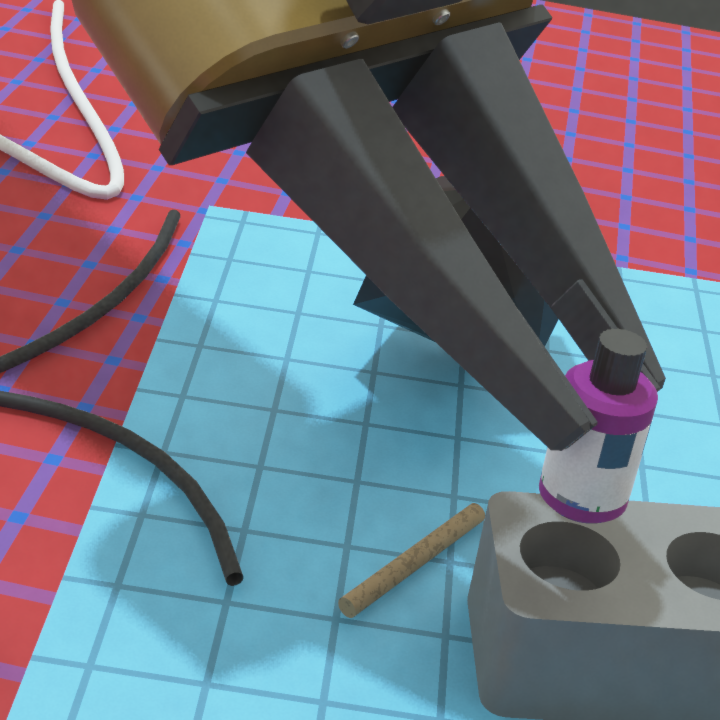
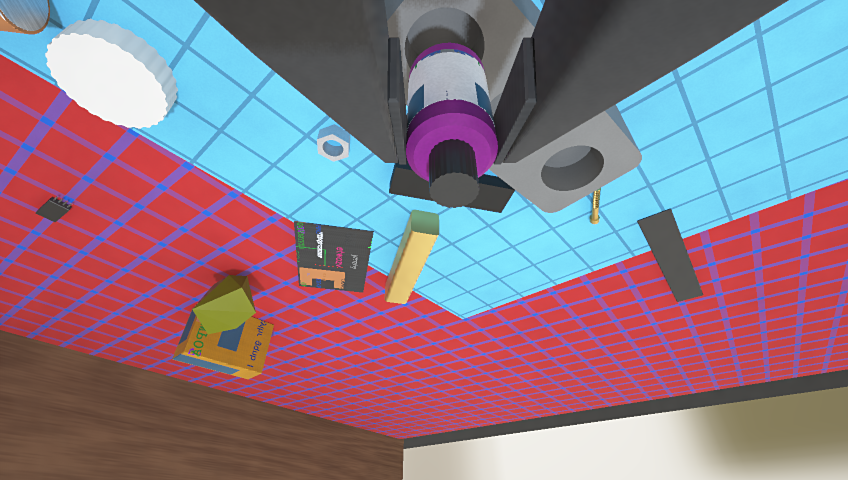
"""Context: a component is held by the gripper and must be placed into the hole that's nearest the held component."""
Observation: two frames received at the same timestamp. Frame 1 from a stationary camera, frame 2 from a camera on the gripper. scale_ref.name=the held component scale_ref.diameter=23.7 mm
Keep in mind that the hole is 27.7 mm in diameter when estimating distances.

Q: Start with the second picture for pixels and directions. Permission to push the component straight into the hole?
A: Yes. It's lined up and straight, so push it straight in.
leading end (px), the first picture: (581, 499)
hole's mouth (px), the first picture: (569, 555)
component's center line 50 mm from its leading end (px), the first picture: (623, 342)
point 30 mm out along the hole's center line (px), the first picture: (592, 469)
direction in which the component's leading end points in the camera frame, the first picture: [-0.12, 0.82, 0.56]
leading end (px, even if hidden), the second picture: (446, 77)
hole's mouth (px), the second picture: (444, 50)
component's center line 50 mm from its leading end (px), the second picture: (454, 190)
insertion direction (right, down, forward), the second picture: [0.00, -0.79, 0.61]
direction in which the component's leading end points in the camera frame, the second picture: [0.00, -0.79, 0.61]
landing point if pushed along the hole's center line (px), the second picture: (444, 47)
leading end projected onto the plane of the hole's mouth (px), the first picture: (567, 553)
